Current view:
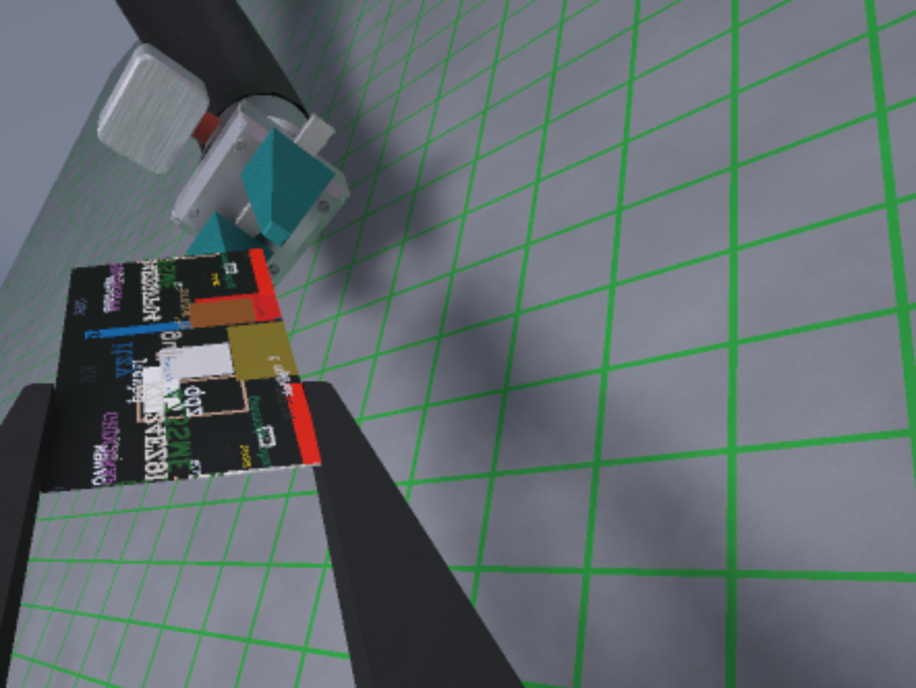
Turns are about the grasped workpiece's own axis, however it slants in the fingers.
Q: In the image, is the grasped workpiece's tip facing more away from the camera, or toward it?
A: away
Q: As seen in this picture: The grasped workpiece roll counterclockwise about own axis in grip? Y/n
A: yes
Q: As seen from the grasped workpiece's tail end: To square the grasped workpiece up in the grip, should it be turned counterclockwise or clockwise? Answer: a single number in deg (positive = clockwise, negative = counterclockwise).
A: +5
